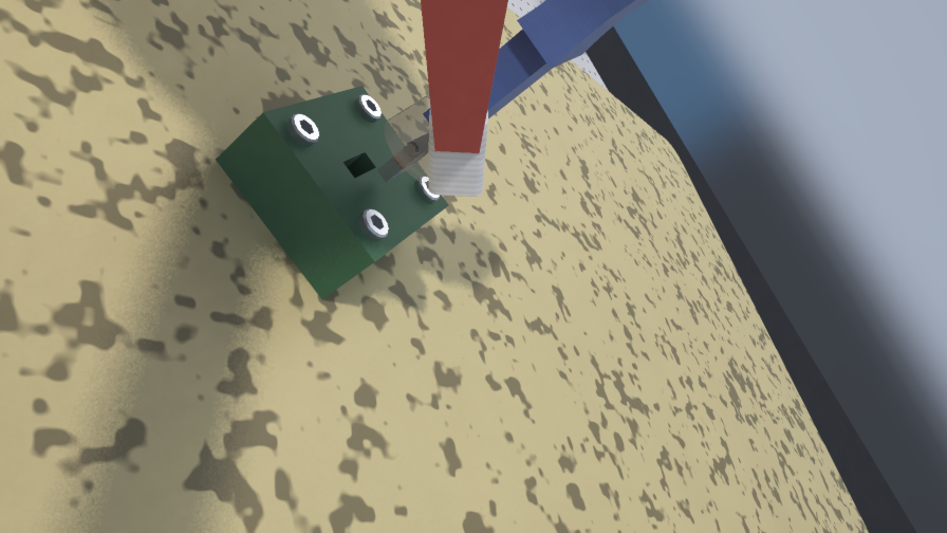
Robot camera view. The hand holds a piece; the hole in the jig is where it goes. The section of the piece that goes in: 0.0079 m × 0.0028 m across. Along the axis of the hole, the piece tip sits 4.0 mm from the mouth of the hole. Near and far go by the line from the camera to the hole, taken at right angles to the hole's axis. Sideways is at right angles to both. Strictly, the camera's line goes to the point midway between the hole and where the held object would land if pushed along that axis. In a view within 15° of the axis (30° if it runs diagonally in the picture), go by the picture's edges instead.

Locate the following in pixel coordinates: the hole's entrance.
(360, 164)
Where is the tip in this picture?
(390, 171)
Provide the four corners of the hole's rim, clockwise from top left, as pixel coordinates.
(342, 162), (365, 152), (376, 167), (354, 178)
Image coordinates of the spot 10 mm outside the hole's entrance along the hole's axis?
(395, 135)
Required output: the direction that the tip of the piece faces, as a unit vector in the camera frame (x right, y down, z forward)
[-0.72, 0.48, 0.50]
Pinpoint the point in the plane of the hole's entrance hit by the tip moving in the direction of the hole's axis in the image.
(376, 182)
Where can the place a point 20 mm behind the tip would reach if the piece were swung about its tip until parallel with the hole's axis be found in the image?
(466, 110)
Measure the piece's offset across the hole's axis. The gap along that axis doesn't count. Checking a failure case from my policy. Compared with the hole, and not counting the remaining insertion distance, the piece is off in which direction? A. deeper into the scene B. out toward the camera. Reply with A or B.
A
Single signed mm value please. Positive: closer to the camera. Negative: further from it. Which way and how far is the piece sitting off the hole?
-1
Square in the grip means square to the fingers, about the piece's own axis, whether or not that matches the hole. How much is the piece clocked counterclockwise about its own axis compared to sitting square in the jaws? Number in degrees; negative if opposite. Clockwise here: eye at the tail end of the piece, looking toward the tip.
-29
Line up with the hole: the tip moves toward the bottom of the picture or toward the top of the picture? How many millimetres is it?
5 mm up
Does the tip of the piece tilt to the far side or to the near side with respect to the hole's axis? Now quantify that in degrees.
1 deg to the far side
